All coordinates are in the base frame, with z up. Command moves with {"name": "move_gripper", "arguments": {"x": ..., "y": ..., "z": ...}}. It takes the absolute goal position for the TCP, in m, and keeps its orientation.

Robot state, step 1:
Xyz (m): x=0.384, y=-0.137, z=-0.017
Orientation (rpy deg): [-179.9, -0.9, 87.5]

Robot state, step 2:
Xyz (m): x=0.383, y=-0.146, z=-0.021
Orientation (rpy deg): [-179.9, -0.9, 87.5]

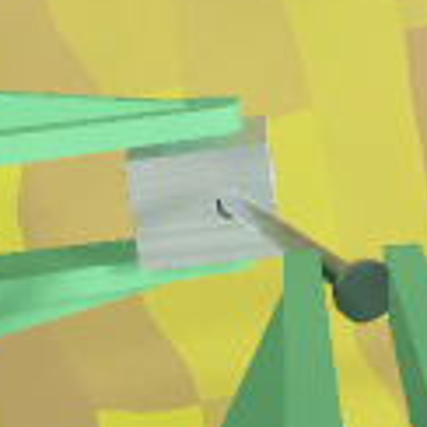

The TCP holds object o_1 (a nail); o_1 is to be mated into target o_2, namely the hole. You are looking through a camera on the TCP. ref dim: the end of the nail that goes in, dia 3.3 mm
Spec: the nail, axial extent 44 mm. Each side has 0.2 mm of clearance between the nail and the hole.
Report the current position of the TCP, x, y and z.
x=0.383, y=-0.146, z=-0.021
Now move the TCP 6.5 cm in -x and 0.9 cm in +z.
{"name": "move_gripper", "arguments": {"x": 0.318, "y": -0.146, "z": -0.012}}
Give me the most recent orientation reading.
[-179.9, -0.9, 87.5]
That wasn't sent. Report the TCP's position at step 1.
x=0.384, y=-0.137, z=-0.017
